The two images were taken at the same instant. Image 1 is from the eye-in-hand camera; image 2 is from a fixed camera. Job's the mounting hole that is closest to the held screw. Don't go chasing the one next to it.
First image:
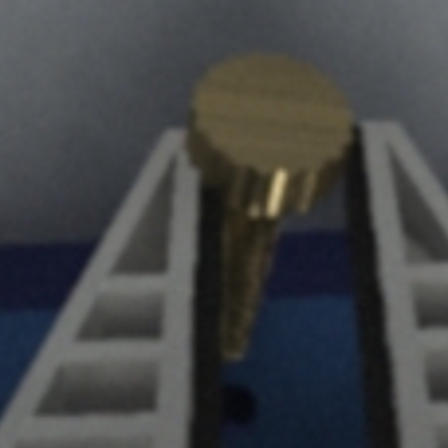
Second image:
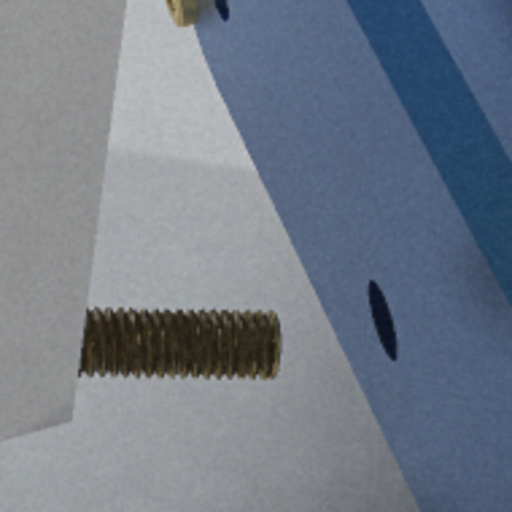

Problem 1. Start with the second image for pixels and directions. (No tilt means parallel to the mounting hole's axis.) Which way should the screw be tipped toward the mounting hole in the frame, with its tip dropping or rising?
rising
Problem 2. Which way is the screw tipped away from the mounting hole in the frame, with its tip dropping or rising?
dropping
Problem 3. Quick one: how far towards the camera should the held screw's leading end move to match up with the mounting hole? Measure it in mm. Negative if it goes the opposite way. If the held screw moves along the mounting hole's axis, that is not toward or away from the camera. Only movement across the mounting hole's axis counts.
-0.5
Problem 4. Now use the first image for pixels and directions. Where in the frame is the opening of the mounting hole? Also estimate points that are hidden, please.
[222, 408]
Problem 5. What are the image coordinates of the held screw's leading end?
[219, 338]
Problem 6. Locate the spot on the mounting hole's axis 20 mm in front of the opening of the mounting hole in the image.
[212, 248]
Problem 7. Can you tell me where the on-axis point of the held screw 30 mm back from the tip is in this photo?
[269, 128]
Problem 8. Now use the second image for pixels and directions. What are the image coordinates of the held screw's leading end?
[274, 345]
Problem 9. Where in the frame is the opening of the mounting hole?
[382, 320]
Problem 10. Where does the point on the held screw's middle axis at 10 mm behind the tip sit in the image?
[154, 343]
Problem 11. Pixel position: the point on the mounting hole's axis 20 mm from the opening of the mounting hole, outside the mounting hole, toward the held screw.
[155, 386]
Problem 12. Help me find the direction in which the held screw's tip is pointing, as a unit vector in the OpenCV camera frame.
[0.96, 0.00, 0.29]
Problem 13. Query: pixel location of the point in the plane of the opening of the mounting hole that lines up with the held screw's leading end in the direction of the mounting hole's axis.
[382, 314]
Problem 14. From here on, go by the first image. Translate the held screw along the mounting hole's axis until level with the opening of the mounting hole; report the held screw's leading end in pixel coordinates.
[224, 413]
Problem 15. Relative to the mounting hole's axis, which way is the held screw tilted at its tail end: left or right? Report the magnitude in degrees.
Right, 11°
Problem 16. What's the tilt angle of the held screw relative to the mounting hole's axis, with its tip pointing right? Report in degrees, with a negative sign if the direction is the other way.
-11
